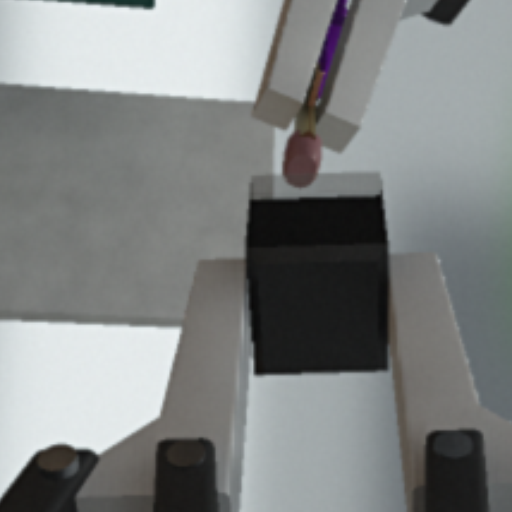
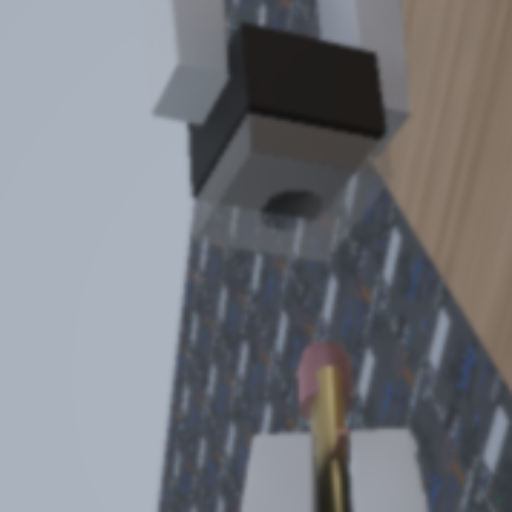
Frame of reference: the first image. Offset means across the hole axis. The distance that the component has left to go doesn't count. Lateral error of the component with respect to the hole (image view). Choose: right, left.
Left
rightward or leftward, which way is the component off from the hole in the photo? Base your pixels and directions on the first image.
leftward
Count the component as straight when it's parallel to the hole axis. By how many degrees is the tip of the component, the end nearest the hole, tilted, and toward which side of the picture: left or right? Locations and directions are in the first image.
2° to the left
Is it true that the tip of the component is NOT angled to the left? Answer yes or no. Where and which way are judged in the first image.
no
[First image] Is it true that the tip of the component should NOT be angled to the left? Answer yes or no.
yes
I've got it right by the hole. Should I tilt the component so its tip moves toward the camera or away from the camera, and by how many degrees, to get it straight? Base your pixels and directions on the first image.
Tip toward the camera, 2°
